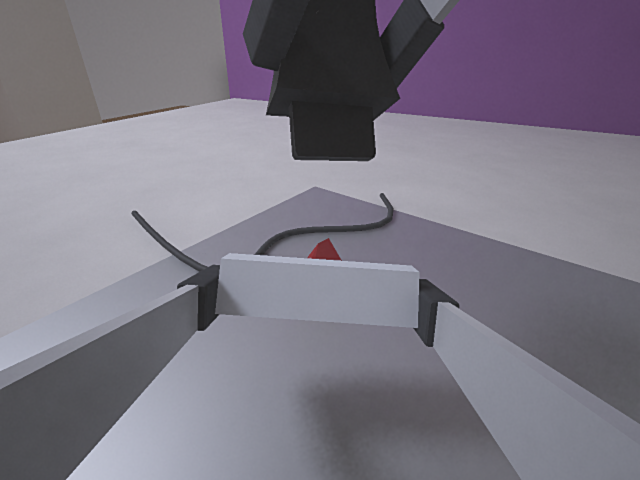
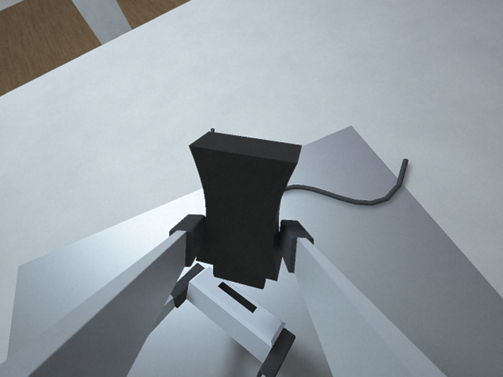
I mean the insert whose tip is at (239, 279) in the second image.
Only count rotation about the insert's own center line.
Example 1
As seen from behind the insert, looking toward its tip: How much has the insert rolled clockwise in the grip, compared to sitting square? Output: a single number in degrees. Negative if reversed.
14
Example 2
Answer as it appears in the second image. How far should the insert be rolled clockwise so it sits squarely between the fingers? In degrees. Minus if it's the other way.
-14
